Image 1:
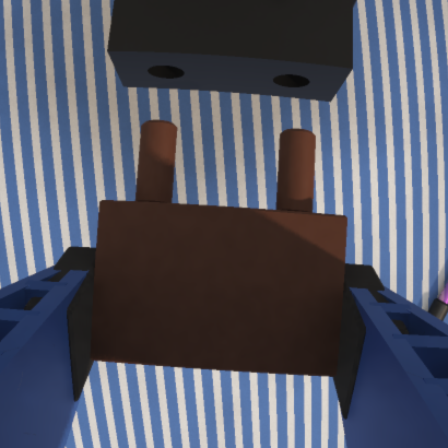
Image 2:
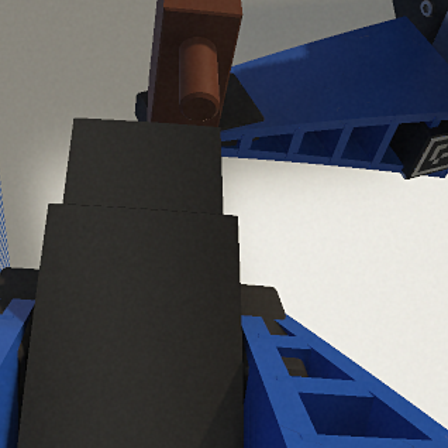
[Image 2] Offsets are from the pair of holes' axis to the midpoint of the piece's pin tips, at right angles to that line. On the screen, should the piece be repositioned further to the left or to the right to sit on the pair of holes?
It should be repositioned further to the left.
